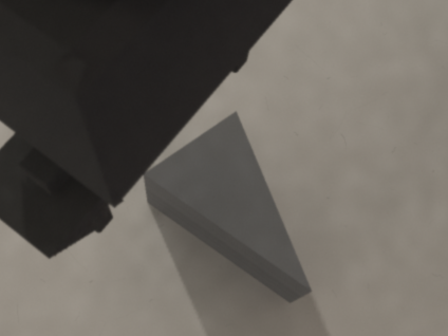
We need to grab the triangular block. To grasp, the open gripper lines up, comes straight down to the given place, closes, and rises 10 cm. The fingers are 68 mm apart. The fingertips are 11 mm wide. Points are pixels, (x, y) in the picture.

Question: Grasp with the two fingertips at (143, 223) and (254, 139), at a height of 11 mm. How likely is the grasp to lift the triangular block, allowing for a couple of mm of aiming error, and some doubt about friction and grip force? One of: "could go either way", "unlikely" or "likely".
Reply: likely
